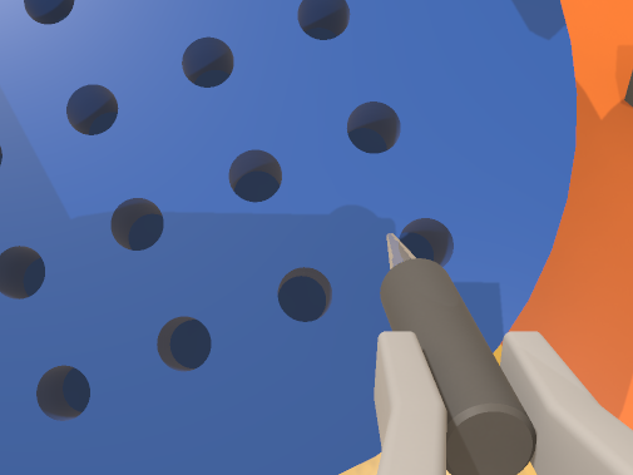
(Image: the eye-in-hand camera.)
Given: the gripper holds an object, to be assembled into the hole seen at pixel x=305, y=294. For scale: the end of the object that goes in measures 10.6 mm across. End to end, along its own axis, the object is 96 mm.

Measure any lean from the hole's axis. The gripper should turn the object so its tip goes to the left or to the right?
So the tip goes to the right.
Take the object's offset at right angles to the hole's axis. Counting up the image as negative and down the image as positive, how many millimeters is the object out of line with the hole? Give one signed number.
-14.7 mm
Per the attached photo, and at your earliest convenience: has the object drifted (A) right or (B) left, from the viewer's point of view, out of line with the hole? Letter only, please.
A
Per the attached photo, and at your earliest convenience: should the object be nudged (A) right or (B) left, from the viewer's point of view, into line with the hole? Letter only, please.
B
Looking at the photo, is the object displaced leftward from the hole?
No
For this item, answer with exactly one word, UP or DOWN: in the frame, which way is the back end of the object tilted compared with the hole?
DOWN
